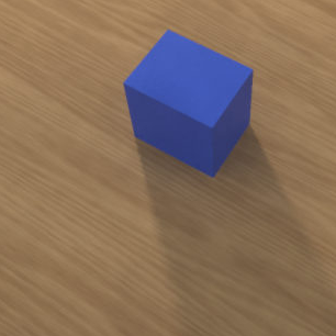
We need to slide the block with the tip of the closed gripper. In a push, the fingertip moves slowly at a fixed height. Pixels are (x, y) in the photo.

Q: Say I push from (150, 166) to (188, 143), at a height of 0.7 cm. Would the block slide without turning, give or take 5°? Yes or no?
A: No
